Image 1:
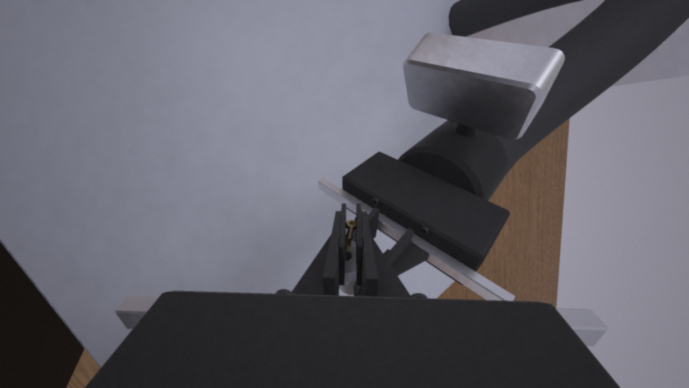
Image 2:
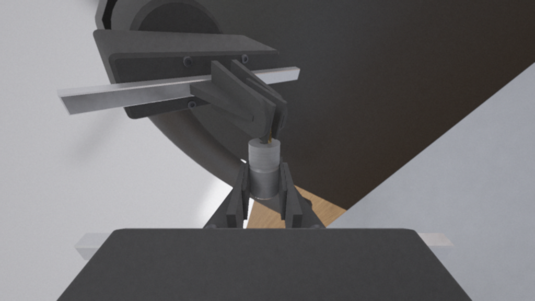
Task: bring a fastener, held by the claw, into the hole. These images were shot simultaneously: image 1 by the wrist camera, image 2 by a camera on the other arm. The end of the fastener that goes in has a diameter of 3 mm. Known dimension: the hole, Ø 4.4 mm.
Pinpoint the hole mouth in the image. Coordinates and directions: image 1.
(347, 255)
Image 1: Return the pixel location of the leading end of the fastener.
(347, 248)
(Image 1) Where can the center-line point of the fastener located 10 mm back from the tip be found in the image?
(349, 234)
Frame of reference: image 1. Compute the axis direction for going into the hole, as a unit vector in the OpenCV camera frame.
[0.11, 0.66, 0.74]
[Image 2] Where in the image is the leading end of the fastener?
(268, 142)
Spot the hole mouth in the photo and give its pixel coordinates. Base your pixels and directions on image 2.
(264, 142)
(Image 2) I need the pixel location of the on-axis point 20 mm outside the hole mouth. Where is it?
(264, 102)
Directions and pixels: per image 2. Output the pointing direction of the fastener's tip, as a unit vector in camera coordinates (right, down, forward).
[0.05, 0.81, 0.58]
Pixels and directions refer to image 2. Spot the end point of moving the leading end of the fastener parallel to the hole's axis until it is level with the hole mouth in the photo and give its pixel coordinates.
(268, 144)
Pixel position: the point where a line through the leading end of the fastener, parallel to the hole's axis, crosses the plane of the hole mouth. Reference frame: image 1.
(347, 249)
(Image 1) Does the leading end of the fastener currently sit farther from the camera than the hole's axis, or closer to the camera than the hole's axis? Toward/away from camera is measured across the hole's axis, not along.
Farther
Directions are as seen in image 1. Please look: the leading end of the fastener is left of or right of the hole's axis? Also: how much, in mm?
0.6 mm right
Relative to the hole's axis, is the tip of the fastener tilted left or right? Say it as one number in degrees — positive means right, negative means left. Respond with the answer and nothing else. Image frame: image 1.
-13
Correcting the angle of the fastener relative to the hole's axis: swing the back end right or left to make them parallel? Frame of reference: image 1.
Left
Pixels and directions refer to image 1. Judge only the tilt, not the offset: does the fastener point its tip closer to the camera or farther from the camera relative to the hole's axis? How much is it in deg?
7° closer
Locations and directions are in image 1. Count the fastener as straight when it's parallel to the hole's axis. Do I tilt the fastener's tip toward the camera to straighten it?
No.
